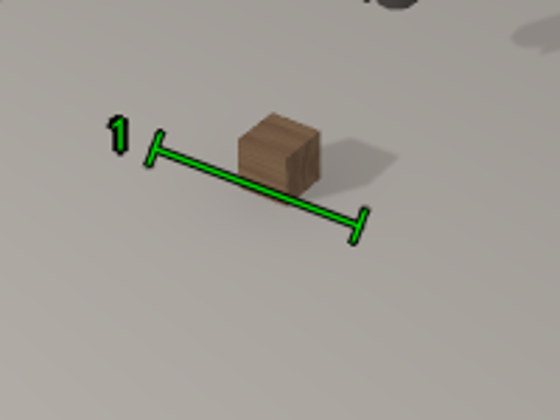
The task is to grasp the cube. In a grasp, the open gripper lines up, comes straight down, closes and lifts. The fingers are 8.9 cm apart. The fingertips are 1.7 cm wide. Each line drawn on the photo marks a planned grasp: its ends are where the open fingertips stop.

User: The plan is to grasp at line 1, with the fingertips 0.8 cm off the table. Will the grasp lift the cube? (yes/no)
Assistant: yes
